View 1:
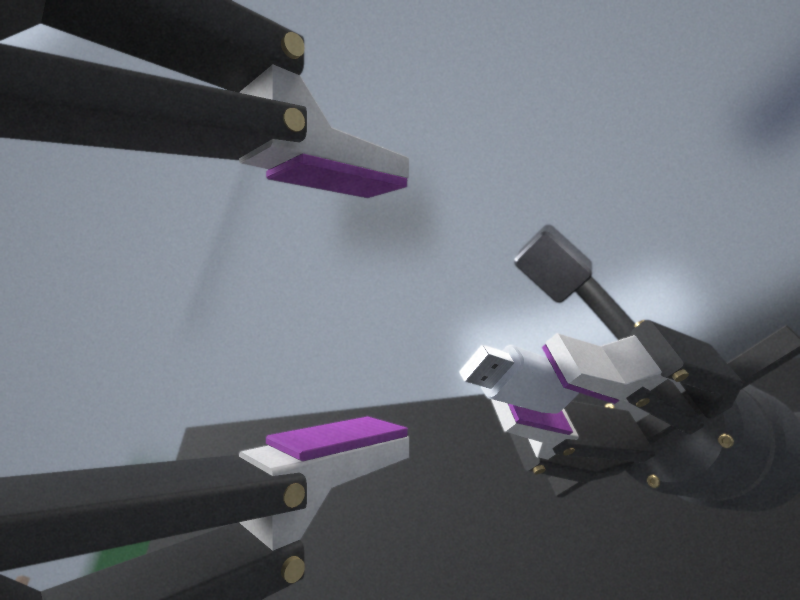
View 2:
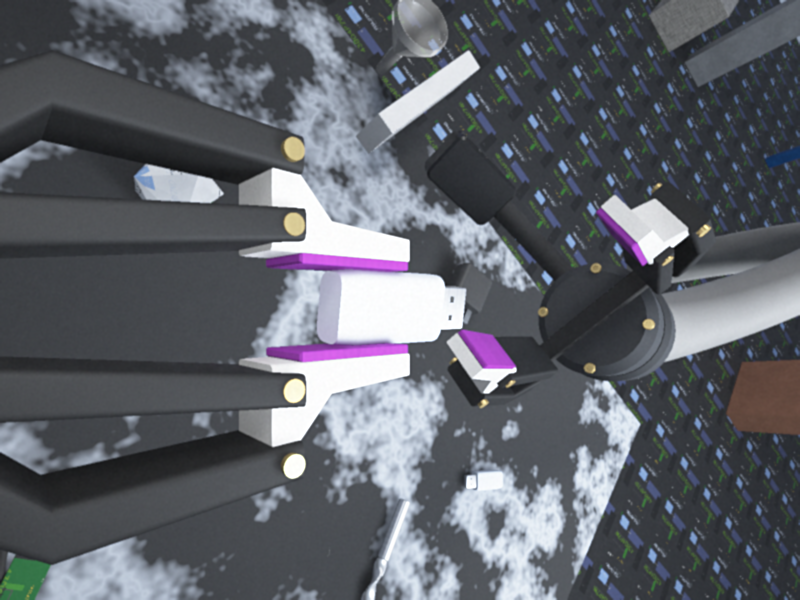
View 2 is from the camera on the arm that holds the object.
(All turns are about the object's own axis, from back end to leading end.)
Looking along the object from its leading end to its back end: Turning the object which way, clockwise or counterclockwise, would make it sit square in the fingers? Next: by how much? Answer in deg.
clockwise, 9°

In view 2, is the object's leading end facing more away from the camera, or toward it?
away

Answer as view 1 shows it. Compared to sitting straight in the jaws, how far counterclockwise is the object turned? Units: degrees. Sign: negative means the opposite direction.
9

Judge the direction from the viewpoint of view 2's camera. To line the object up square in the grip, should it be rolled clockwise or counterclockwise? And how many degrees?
counterclockwise, 9°

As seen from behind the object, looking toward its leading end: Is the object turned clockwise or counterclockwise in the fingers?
clockwise
